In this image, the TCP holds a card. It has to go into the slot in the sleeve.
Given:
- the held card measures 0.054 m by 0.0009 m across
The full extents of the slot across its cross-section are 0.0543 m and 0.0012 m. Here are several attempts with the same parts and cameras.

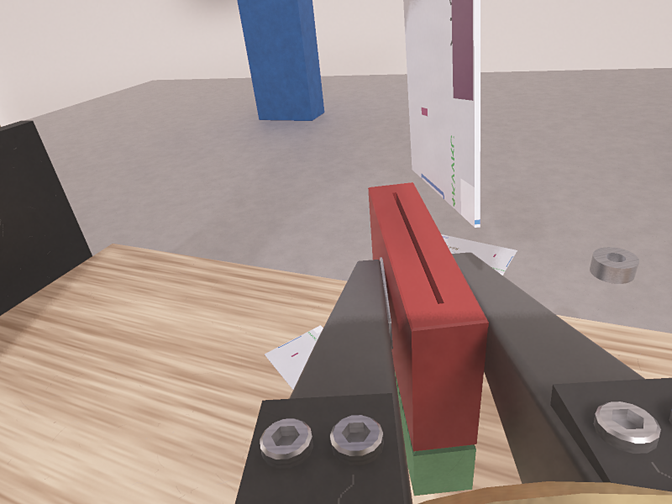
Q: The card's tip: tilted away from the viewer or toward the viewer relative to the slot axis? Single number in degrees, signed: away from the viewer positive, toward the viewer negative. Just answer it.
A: -9.9

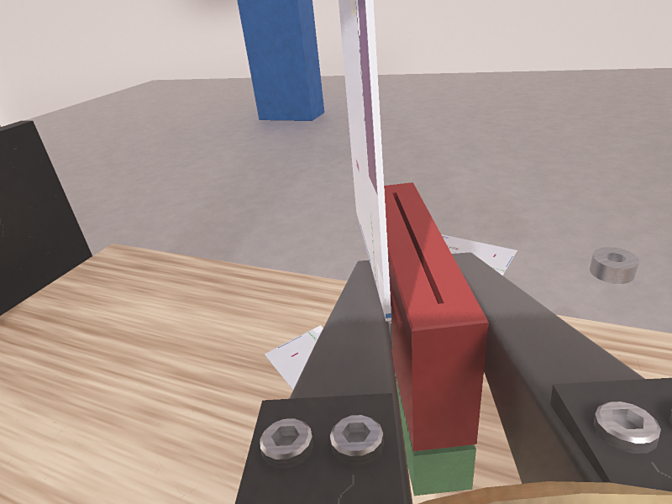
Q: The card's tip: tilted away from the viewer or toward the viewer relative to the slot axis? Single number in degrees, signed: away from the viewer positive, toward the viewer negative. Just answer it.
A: -7.0

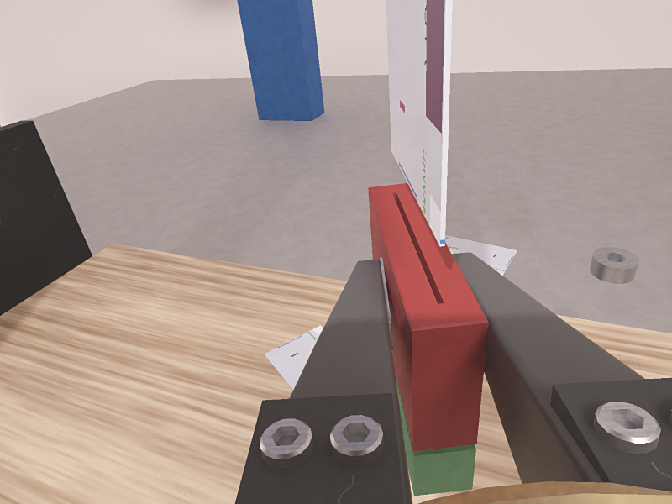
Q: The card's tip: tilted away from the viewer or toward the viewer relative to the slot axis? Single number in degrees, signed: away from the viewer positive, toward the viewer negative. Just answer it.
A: 0.0

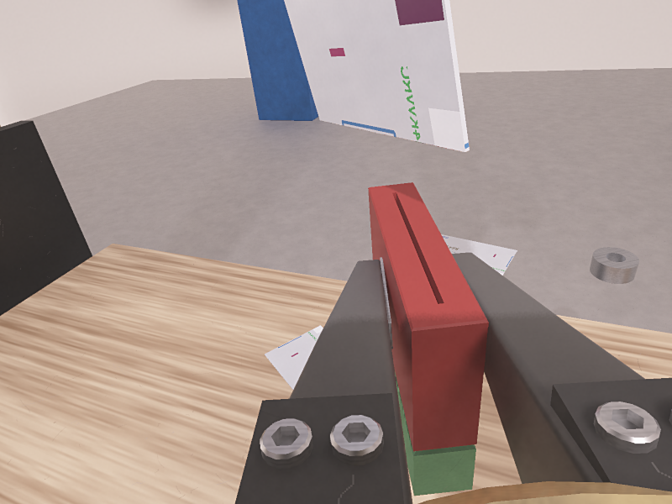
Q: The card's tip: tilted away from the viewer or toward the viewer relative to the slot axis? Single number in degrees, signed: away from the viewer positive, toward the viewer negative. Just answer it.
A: 1.2

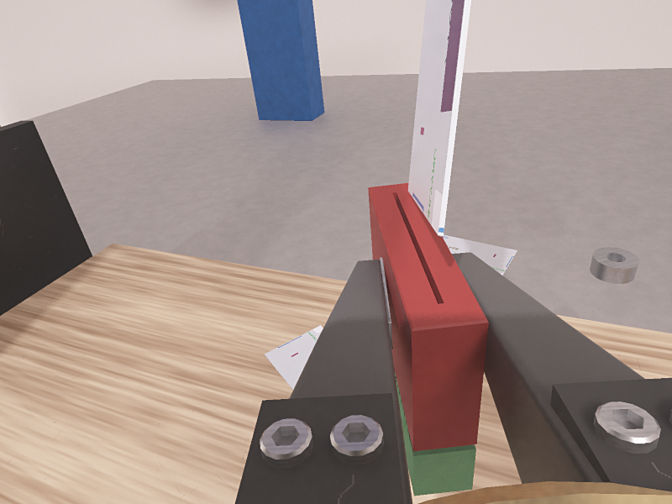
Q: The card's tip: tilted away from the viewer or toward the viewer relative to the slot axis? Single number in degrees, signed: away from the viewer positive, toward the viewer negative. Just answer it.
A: -16.2

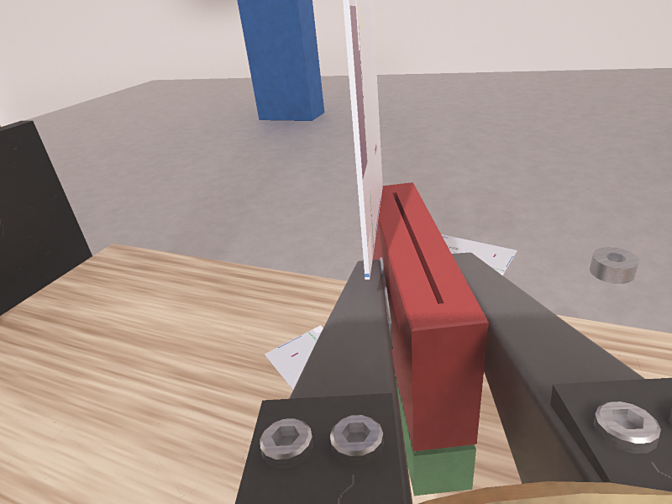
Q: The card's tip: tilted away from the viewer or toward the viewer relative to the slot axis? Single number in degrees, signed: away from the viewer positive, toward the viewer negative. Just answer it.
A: -3.6

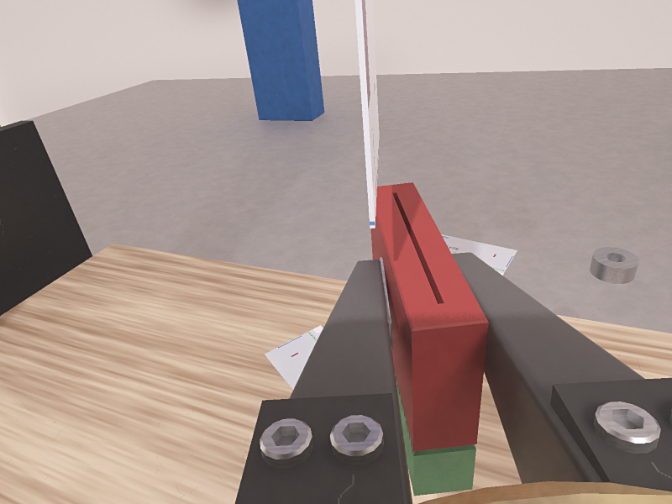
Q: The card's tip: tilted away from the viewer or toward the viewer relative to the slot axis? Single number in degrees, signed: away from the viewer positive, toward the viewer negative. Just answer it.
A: 0.0
